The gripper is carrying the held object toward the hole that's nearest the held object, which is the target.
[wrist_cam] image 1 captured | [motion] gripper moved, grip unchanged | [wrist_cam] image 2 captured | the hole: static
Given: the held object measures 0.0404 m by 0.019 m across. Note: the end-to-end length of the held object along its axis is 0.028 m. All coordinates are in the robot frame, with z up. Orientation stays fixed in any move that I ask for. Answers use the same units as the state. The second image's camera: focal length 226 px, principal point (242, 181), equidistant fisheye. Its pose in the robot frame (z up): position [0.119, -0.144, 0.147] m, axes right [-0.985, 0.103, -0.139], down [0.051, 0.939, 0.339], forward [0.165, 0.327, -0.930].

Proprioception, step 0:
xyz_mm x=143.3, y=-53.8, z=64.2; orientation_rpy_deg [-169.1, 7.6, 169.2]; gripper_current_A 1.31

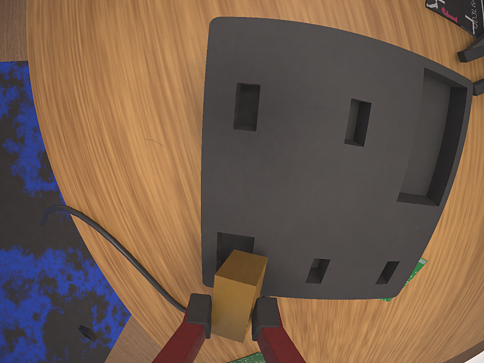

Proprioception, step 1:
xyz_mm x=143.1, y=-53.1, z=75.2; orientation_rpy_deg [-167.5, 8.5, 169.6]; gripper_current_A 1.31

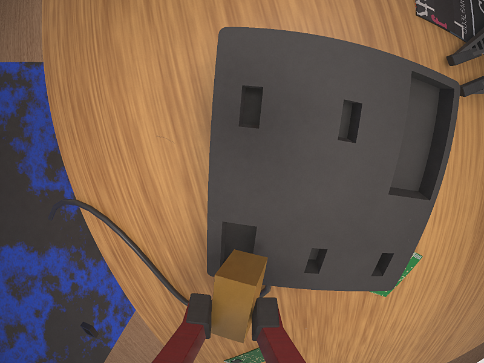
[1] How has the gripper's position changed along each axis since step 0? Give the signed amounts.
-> x=-0.2, y=0.7, z=11.0

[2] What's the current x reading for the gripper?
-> 143.1 mm

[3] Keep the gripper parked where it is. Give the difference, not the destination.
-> x=0.0, y=0.0, z=0.0

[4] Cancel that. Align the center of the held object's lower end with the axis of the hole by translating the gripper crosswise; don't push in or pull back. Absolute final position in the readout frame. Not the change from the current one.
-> x=150.5, y=-61.5, z=75.2
